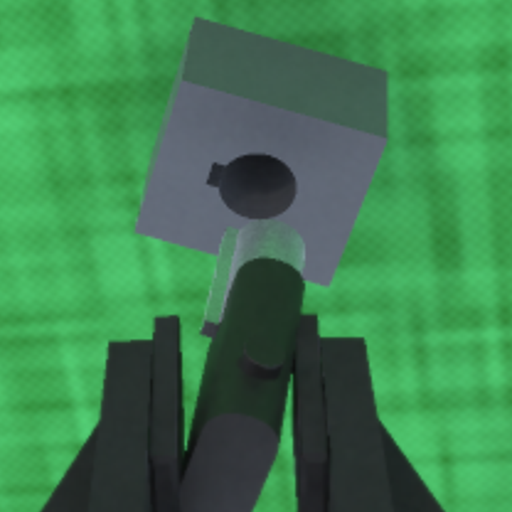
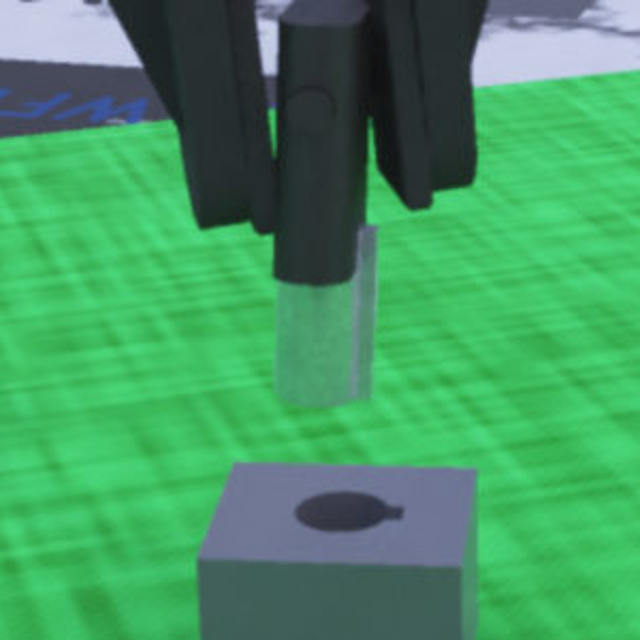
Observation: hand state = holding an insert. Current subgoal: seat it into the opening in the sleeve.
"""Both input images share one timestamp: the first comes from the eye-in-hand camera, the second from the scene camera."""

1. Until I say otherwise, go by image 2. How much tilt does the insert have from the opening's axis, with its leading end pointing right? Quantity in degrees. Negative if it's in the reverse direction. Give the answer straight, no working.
-3

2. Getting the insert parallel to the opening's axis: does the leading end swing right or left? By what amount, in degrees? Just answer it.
3° right

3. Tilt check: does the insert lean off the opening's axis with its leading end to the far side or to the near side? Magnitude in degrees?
4° to the near side

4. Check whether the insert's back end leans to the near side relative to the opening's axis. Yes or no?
No

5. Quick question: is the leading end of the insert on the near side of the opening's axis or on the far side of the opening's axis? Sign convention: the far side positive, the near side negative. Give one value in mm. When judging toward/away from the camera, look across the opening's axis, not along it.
-0.2

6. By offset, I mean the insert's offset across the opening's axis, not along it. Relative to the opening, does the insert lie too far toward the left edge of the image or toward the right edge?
It lies too far toward the left edge.

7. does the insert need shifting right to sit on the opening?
yes
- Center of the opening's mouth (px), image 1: [257, 186]
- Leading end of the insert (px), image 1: [269, 246]
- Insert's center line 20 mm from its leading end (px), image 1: [242, 385]
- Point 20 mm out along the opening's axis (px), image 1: [244, 301]
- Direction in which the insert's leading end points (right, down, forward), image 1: [0.19, -0.57, 0.80]
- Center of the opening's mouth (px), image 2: [342, 511]
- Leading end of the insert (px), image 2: [316, 394]
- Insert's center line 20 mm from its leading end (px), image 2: [322, 154]
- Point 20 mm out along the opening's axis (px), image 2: [335, 284]
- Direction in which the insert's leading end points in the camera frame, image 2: [-0.03, 0.96, 0.27]
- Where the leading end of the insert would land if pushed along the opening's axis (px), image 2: [320, 513]
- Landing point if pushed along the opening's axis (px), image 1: [275, 188]

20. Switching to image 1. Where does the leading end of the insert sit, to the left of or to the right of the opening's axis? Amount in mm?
1.8 mm right
